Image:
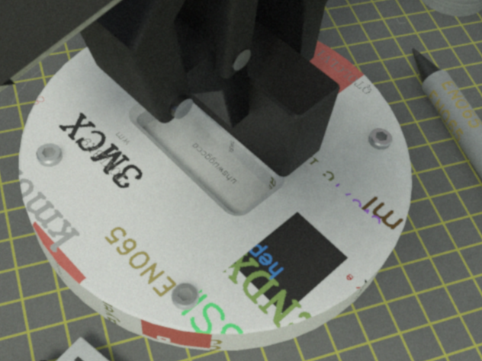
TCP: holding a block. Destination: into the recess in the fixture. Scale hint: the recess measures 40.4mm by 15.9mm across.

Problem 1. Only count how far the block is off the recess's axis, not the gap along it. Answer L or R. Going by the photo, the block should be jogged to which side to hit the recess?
L
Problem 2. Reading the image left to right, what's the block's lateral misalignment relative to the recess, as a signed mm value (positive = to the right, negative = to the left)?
+9.9 mm
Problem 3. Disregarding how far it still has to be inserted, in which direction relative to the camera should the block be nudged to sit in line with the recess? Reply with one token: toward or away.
toward
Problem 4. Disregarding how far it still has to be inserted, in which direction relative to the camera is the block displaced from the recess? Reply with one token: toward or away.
away
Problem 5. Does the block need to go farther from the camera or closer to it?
Closer to the camera, by 5.9 mm.
